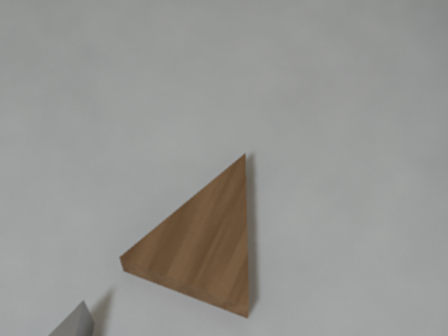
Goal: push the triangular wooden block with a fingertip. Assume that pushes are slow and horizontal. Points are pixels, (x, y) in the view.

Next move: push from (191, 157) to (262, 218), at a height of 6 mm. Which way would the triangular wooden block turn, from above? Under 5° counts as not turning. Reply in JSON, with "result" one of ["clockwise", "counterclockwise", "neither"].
{"result": "clockwise"}
